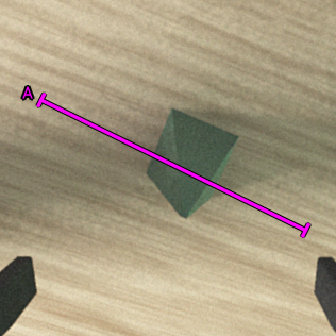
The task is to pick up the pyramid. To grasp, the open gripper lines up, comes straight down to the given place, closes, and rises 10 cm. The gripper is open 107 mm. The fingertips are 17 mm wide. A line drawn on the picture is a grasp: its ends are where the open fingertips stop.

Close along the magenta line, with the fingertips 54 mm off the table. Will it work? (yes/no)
yes
